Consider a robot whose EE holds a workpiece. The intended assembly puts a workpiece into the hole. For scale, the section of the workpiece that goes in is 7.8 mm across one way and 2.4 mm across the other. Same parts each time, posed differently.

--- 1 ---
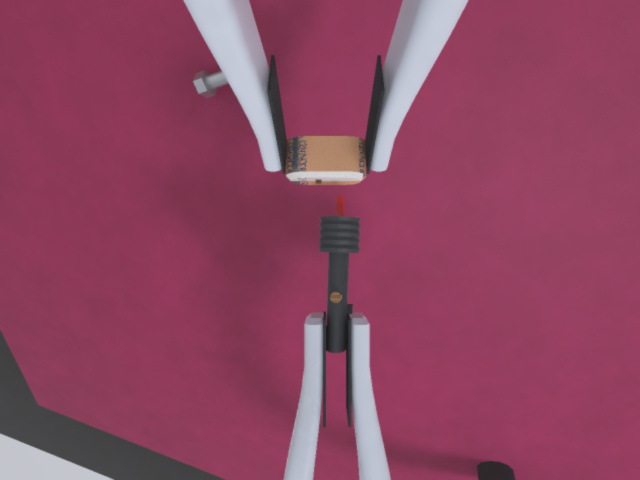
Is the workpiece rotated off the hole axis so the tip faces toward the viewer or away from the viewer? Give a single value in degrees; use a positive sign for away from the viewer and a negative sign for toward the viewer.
0
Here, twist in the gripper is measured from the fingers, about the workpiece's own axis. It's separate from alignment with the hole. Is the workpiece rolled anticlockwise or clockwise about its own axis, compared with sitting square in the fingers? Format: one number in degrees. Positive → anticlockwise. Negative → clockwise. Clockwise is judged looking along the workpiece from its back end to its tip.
+8
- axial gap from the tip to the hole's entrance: 6.7 mm

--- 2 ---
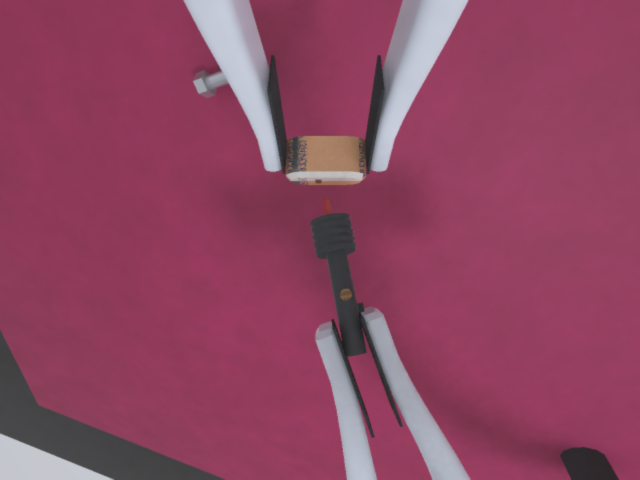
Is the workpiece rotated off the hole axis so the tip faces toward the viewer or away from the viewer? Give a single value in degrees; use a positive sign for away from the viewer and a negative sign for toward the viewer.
+13
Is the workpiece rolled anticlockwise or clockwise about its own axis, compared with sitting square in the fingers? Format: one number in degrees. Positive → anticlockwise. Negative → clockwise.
-4
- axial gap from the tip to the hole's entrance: 8.0 mm

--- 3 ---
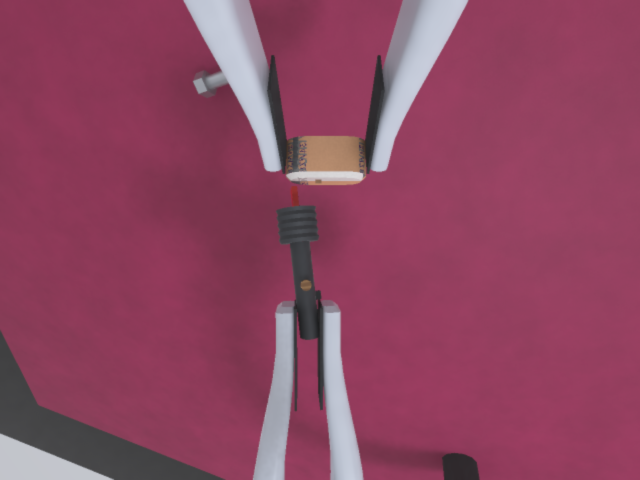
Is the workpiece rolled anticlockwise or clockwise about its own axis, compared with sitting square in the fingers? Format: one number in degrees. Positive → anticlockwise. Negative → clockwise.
-5
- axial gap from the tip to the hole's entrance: 2.6 mm

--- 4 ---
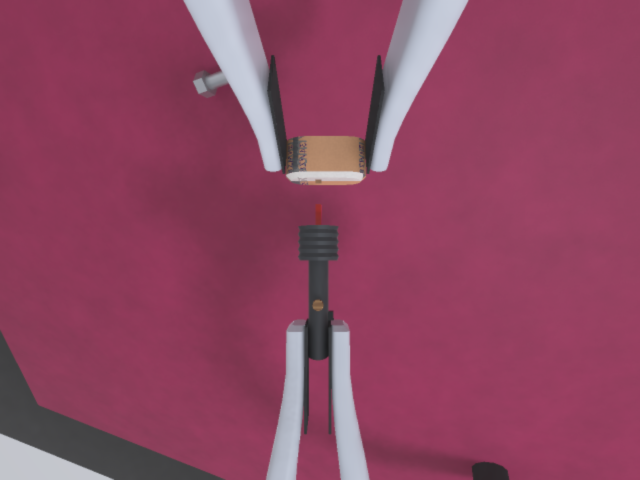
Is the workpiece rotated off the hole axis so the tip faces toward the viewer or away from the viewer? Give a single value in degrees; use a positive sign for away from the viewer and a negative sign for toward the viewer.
0
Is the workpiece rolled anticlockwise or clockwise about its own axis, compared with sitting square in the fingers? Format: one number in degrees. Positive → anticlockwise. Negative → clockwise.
0
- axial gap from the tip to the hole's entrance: 9.9 mm

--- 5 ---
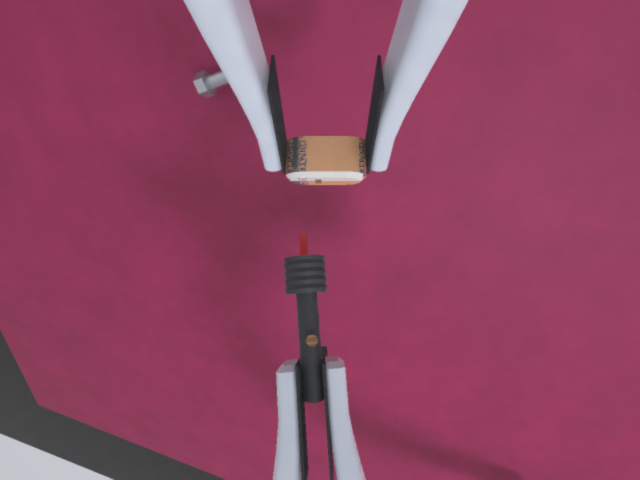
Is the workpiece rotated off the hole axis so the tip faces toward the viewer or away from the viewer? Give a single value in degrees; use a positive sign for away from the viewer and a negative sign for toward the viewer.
+8
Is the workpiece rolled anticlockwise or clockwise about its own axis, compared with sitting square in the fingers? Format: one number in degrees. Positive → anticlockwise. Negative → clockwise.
-10
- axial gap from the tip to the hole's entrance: 22.9 mm

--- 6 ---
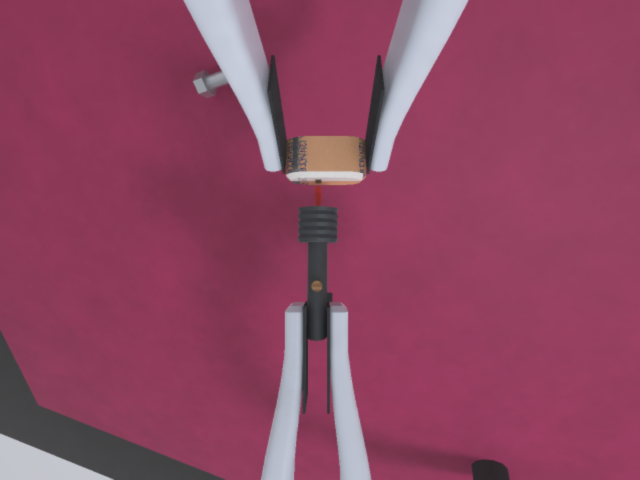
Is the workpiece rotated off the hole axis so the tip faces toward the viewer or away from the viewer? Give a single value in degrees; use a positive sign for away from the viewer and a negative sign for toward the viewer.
0
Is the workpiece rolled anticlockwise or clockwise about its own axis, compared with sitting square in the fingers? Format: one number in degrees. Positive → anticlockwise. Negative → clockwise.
0
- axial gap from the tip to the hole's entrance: 2.5 mm

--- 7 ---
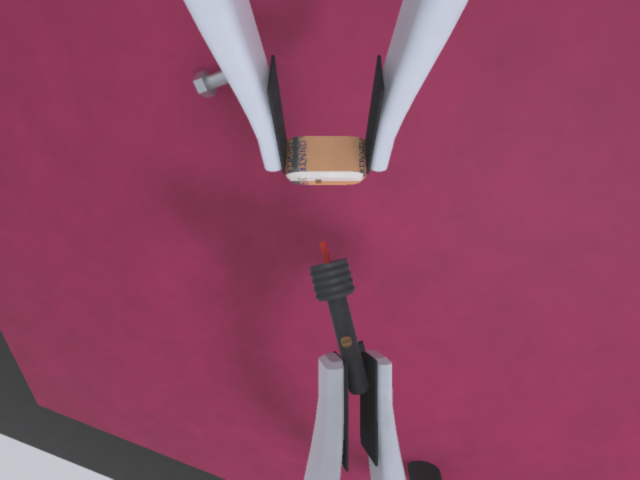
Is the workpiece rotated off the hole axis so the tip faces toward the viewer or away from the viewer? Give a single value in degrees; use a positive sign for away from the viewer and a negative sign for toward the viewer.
-1
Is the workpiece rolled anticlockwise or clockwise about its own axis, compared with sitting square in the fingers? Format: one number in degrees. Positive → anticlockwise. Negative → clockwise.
+19
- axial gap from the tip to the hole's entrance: 25.0 mm

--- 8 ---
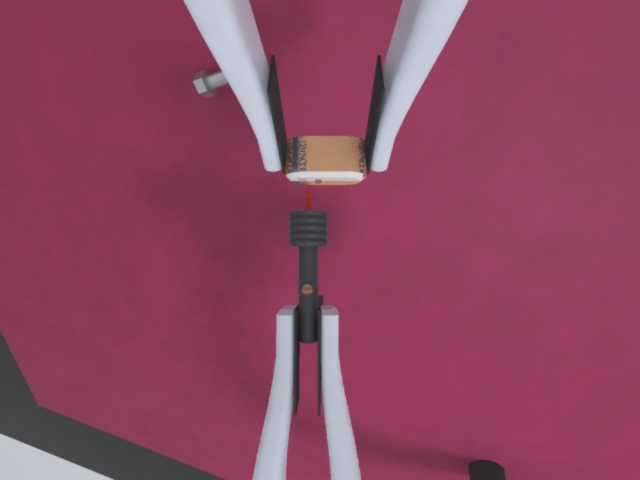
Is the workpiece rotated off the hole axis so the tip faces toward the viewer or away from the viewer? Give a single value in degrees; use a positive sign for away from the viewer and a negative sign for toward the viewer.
0
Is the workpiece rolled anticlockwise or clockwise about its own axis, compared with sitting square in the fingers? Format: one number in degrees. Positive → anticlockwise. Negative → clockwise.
0
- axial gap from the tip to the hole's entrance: 4.1 mm
